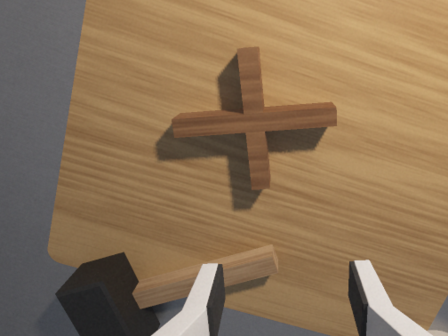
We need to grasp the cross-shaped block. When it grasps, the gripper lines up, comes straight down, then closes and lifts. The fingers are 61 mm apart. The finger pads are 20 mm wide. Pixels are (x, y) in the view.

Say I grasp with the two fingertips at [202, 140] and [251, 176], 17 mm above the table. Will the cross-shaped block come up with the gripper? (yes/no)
no
